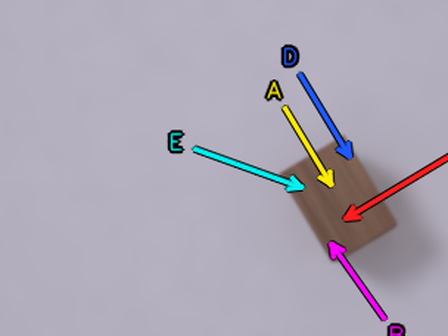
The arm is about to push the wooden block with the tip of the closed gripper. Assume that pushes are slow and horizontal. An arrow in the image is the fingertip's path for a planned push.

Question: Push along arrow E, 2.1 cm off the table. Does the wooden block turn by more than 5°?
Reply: No

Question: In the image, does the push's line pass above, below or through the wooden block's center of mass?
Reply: Through it

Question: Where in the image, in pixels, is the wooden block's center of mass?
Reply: (341, 202)

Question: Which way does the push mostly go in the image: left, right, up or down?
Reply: right
